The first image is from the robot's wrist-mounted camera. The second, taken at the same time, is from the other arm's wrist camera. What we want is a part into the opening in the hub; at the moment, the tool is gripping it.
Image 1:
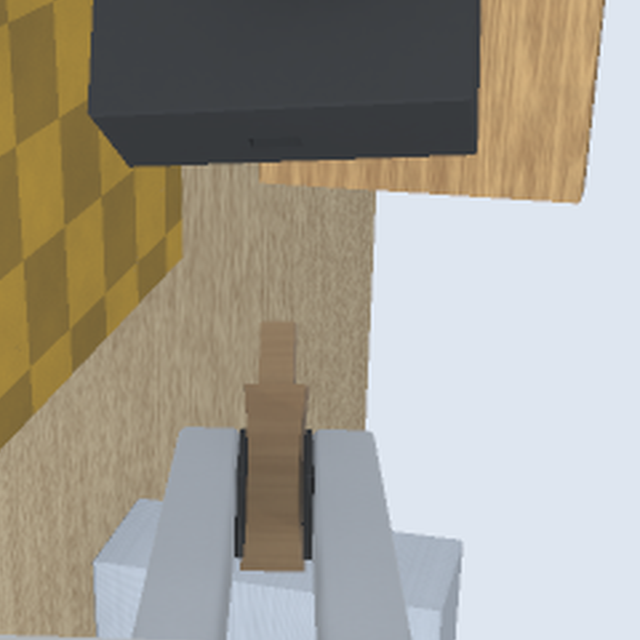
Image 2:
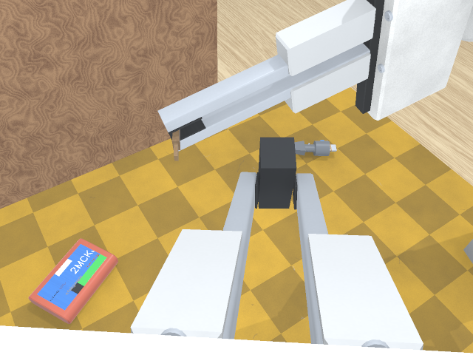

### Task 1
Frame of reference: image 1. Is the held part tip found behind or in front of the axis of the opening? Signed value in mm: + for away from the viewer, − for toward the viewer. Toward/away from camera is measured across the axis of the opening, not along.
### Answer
45.2

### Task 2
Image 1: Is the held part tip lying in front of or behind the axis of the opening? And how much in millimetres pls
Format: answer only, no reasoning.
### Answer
Behind, 45.2 mm

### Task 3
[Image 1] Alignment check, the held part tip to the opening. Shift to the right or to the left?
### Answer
Left

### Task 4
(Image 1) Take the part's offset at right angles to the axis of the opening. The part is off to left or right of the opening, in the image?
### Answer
Right

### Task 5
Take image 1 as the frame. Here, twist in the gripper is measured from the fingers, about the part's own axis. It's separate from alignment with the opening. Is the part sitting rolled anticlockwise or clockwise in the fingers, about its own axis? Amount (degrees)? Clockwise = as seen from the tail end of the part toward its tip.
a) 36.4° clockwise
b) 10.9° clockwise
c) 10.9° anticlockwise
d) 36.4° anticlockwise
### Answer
c

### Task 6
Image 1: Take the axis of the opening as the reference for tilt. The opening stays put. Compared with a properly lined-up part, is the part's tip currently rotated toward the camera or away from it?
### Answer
The tip is rotated 4.1° toward the camera.

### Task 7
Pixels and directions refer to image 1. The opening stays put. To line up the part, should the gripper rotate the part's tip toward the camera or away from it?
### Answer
Rotate the tip 4.1° away from the camera.

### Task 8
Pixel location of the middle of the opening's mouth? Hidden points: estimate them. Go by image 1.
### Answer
x=276, y=142

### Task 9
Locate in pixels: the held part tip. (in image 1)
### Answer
x=278, y=322

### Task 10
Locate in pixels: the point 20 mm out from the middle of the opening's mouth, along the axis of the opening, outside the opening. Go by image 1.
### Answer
x=267, y=360

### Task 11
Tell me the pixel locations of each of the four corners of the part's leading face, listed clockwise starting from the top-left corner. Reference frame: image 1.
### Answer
x=260, y=321, x=294, y=320, x=297, y=323, x=263, y=323

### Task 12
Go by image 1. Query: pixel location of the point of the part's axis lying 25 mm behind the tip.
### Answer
x=273, y=531

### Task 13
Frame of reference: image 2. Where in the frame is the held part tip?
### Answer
x=176, y=158

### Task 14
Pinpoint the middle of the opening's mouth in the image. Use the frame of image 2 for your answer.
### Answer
x=271, y=161

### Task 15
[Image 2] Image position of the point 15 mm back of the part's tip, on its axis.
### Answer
x=176, y=133

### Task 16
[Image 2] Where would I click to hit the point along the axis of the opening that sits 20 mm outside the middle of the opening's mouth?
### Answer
x=269, y=127

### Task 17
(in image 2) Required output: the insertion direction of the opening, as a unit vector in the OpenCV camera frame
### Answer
[-0.01, 0.84, -0.54]

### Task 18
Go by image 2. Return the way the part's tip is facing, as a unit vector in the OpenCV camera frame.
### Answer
[0.07, 0.84, -0.54]

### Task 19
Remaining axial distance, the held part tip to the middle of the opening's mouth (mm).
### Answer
6.2 mm

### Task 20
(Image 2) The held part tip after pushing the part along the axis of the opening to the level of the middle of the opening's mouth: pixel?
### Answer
x=174, y=169

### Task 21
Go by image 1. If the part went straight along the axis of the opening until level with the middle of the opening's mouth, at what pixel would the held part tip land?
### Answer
x=280, y=270

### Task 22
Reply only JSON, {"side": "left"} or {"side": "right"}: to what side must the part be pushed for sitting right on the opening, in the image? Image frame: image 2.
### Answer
{"side": "right"}

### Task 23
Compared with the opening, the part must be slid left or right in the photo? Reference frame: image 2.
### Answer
Right

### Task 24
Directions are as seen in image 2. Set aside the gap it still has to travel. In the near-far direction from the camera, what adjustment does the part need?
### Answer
Move it nearer the camera.
